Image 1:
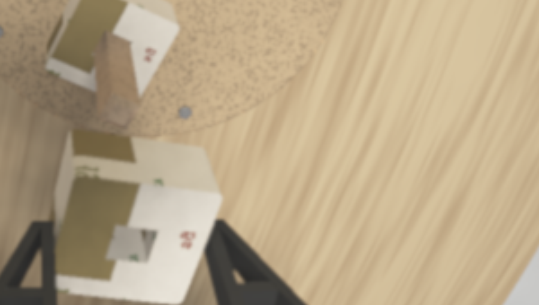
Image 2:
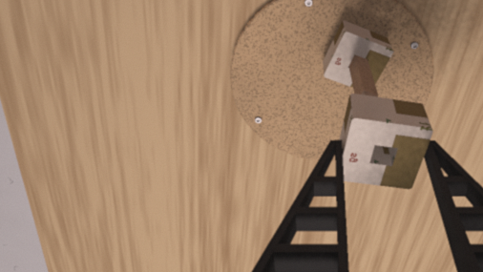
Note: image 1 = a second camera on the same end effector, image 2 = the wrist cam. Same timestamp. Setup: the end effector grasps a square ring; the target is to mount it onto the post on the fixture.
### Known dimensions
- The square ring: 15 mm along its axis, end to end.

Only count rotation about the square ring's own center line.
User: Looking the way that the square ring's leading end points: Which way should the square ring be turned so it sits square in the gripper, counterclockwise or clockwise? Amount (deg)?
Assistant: counterclockwise, 9.6°
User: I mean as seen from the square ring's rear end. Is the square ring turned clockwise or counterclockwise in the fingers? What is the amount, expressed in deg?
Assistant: clockwise, 9.6°
